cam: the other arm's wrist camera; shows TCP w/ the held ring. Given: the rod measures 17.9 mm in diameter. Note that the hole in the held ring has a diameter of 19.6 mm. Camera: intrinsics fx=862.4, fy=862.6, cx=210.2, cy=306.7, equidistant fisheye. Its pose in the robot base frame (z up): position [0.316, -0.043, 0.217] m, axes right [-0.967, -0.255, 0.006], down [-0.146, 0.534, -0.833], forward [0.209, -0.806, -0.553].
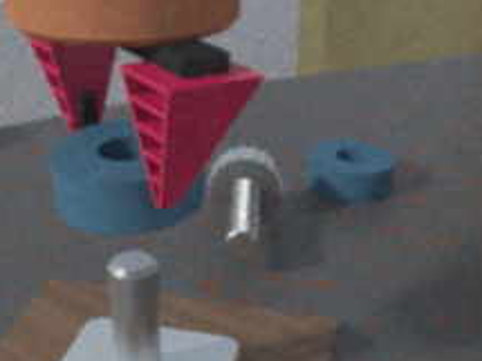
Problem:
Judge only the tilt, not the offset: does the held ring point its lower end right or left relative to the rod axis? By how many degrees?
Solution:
right, 3°
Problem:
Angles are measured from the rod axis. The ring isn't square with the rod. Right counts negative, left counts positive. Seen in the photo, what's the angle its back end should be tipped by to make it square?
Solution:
-3°
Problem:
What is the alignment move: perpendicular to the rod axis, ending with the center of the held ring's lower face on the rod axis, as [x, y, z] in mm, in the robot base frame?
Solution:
[0.1, 1.0, 0.0]
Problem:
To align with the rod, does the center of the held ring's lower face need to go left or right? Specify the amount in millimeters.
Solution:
left, 0.4 mm
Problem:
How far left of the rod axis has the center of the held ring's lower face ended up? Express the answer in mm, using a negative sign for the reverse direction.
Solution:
-0.4
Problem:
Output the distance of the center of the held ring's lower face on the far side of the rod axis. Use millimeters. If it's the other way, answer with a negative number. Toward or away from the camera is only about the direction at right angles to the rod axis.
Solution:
+0.9
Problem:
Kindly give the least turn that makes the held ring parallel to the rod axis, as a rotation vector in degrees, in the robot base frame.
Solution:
[2, -2, 0]
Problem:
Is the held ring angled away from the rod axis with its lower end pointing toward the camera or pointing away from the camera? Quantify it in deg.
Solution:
away, 2°
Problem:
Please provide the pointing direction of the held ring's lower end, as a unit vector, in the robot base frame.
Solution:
[-0.04, -0.04, -1.00]
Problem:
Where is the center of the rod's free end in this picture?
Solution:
[132, 260]
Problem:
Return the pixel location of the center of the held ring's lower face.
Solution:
[131, 197]
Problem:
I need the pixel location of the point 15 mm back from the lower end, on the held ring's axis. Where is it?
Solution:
[127, 158]
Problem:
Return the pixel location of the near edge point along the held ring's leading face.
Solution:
[133, 235]
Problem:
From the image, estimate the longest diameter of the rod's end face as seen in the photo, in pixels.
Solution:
39 px
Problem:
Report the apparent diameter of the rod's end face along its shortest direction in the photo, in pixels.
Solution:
20 px
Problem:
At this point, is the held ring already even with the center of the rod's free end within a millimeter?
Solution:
no
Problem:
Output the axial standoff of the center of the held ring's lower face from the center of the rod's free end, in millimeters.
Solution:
24.0 mm
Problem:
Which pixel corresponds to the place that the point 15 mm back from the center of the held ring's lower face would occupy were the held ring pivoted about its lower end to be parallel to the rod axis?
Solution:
[129, 157]
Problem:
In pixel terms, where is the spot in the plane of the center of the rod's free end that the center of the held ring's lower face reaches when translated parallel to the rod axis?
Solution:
[134, 259]
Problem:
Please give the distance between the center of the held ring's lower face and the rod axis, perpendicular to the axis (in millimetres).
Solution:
1.0 mm
